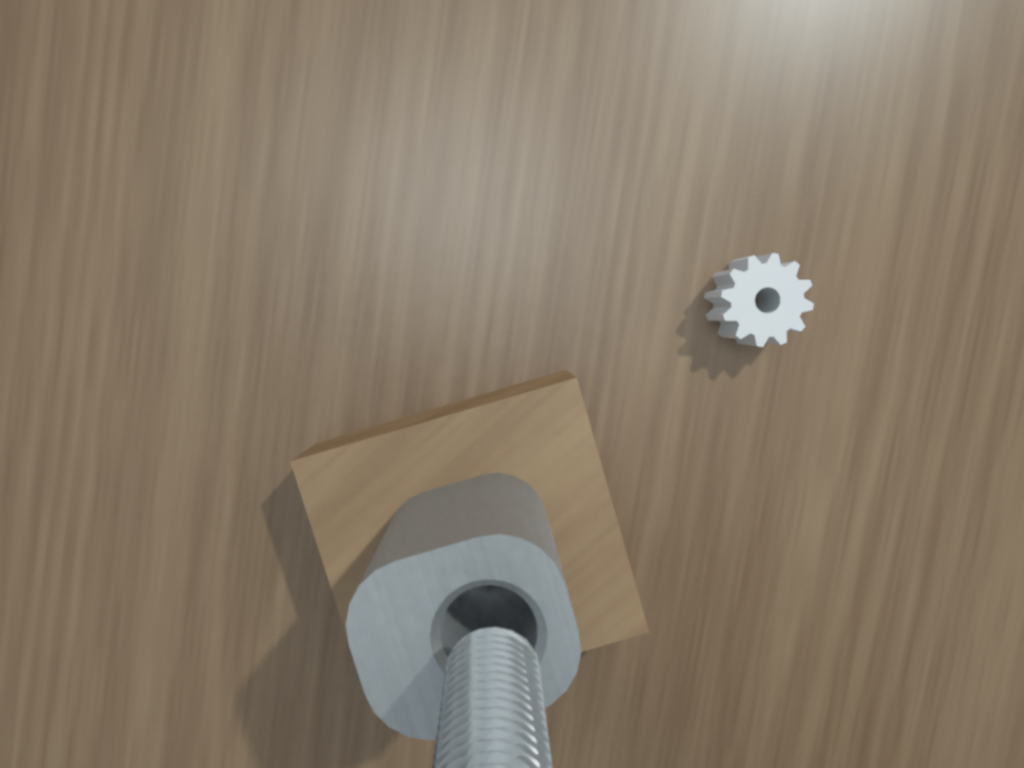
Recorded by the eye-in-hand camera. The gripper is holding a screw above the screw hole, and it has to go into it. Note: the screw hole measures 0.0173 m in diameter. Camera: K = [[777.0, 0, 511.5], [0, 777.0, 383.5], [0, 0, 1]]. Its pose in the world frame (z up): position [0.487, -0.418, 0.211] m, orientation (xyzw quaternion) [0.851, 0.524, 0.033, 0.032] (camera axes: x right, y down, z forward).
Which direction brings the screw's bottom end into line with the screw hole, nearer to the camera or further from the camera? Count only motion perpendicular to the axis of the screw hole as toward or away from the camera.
Nearer
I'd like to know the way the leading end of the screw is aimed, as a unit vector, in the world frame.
[0.00, 0.00, -1.00]
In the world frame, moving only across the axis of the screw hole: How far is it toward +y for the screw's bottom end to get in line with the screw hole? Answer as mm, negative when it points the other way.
1
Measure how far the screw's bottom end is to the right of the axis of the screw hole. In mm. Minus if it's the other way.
1
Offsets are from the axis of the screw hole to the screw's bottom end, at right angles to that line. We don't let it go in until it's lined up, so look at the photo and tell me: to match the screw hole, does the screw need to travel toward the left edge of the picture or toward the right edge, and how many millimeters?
Toward the left edge, 1 mm
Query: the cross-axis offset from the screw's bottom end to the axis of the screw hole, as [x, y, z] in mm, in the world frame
[-2.9, 0.7, 0.0]
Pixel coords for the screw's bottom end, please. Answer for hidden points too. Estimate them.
[492, 670]
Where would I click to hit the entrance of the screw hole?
[488, 636]
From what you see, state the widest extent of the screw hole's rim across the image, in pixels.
99 px
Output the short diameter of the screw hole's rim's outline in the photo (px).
95 px
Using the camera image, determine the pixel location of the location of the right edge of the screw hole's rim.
[538, 636]
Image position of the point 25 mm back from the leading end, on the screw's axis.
[492, 756]
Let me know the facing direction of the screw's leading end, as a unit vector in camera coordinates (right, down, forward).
[-0.02, -0.09, 1.00]
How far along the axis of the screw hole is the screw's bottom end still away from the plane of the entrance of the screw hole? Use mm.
7 mm
